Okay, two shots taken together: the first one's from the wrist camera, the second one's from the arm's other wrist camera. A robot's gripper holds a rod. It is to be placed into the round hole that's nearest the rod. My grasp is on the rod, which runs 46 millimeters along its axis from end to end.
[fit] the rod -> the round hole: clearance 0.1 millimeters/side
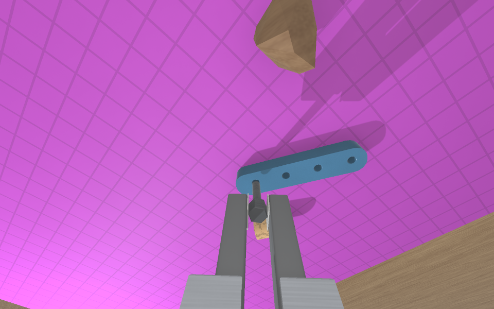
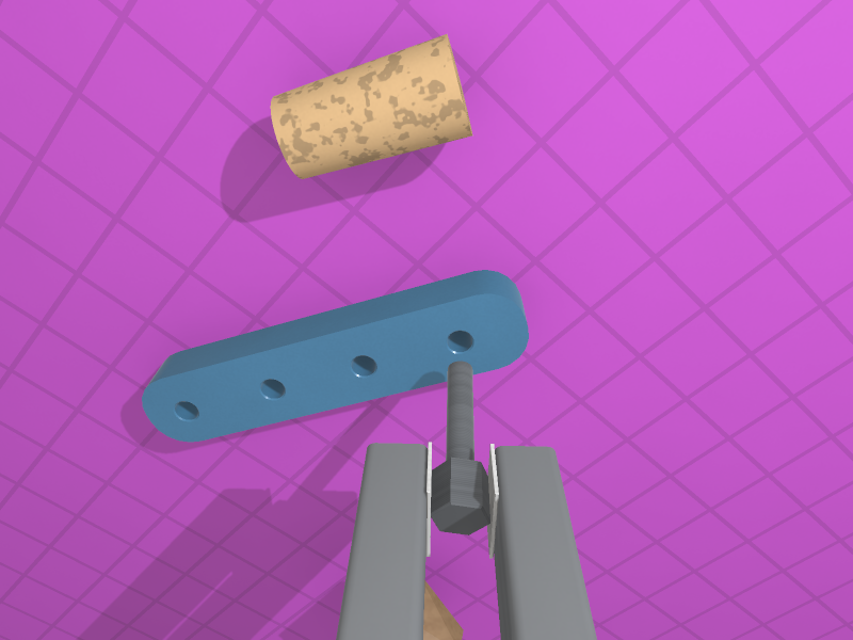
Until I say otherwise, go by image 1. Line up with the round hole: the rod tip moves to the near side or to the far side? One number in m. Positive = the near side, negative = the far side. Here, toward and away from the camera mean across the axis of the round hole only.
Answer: -0.0038
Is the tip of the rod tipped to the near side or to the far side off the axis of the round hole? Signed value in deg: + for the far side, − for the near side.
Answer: 11
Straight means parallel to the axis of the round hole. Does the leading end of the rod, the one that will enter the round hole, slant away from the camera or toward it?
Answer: away
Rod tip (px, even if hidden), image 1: (256, 184)
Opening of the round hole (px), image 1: (255, 182)
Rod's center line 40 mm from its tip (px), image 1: (257, 210)
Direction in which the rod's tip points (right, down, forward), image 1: [0.01, -0.32, 0.95]
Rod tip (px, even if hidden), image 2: (460, 367)
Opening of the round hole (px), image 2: (459, 342)
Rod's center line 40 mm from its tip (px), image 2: (460, 496)
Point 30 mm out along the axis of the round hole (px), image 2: (462, 410)
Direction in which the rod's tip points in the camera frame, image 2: [0.04, -0.66, 0.75]
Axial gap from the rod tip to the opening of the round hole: 0.0067 m
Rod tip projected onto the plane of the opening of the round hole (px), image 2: (459, 353)
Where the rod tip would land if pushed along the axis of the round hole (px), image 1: (255, 179)
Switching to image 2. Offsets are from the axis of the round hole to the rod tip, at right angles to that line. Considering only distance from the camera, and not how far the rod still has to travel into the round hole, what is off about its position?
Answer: It is too far from the camera
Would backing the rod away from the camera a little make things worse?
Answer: Yes
